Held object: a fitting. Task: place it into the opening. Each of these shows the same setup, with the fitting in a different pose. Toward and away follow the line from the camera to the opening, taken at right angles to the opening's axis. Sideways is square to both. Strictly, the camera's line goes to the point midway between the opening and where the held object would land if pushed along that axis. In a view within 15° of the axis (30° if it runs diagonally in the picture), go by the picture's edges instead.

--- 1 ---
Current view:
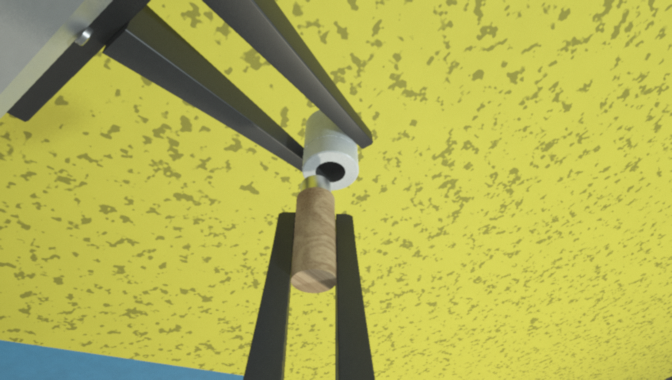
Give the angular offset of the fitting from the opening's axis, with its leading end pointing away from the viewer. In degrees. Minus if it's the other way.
2
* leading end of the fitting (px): (315, 185)
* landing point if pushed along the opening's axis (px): (316, 171)
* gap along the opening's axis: 6.5 mm

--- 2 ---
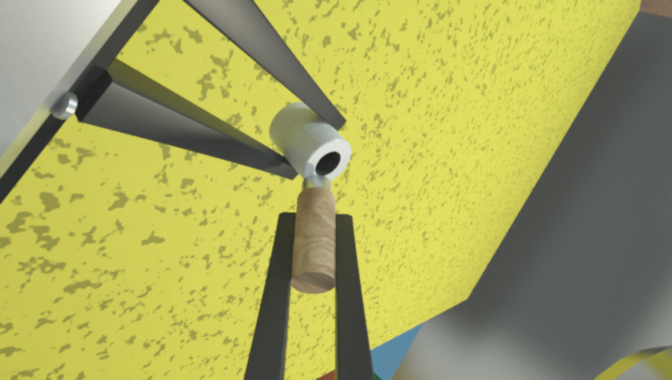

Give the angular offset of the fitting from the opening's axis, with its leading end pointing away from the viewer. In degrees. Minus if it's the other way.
18
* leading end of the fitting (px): (316, 184)
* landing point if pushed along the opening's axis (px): (311, 178)
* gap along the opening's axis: 3.1 mm
